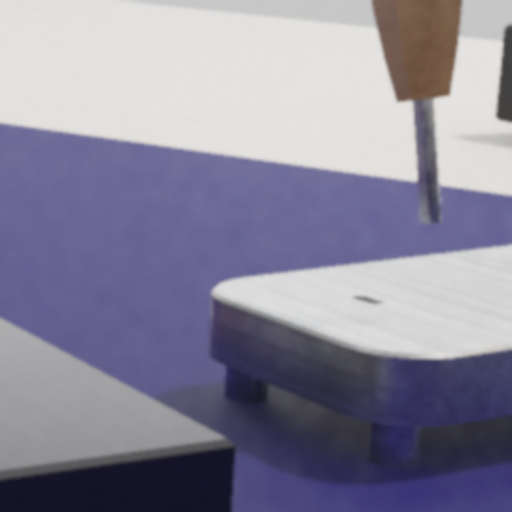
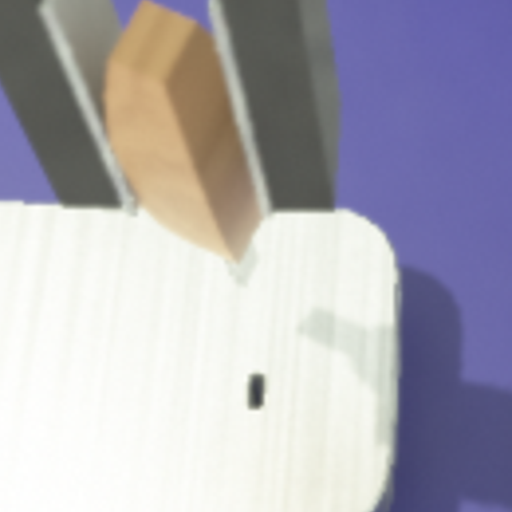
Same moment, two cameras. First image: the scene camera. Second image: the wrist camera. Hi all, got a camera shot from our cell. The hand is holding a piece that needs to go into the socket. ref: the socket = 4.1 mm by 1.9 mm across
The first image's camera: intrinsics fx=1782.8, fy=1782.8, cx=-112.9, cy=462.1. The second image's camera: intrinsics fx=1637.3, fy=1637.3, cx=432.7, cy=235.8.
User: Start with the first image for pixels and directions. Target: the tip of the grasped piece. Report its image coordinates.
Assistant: [430, 222]
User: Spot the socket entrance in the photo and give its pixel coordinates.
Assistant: [368, 299]
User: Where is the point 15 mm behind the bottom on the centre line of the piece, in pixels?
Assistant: [421, 76]
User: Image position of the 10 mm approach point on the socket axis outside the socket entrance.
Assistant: [375, 209]
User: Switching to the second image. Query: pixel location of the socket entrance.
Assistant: [255, 390]
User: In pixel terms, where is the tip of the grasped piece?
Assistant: [246, 271]
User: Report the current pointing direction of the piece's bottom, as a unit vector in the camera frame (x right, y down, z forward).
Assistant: [0.00, 0.29, 0.96]
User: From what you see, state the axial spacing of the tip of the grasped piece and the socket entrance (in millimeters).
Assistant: 10
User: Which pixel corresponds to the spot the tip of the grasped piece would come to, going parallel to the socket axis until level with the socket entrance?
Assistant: [258, 315]
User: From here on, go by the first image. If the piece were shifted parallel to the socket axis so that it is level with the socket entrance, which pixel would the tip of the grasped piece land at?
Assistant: [422, 316]
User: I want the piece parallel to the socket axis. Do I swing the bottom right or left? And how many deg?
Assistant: 8 degrees left
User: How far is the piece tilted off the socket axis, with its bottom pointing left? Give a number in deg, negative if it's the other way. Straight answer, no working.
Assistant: -8
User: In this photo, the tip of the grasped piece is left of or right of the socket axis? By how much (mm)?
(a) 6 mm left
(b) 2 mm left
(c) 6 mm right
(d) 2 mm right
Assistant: c
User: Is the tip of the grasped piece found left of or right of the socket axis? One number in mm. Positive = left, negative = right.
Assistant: -6
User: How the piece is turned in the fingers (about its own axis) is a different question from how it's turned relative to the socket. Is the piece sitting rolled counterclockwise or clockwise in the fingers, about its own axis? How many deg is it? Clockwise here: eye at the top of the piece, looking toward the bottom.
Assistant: 23 degrees clockwise
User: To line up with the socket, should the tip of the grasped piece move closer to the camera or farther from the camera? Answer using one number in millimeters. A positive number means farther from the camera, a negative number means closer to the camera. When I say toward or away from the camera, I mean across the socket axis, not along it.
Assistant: 6
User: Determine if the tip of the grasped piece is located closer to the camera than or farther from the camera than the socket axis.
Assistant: Closer
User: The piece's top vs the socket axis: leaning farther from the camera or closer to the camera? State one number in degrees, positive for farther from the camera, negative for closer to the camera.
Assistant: 8
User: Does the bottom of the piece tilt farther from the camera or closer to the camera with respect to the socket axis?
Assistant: Closer
